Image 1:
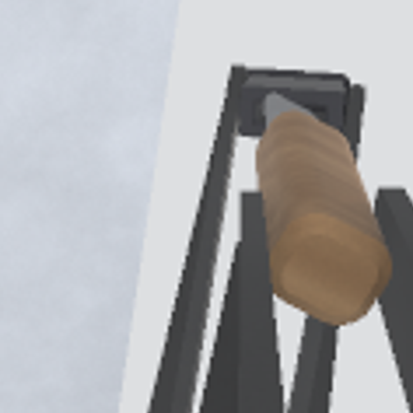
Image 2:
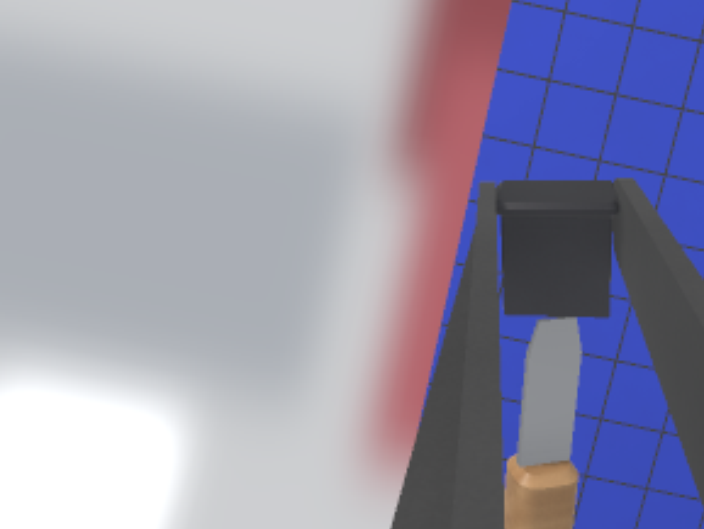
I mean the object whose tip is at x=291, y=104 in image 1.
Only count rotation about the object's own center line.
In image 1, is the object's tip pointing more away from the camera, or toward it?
Away

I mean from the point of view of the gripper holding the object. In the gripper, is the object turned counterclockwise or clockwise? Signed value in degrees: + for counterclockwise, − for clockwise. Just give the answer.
-30

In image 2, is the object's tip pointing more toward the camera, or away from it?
Toward

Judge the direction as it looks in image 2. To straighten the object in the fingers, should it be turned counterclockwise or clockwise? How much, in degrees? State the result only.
30° clockwise
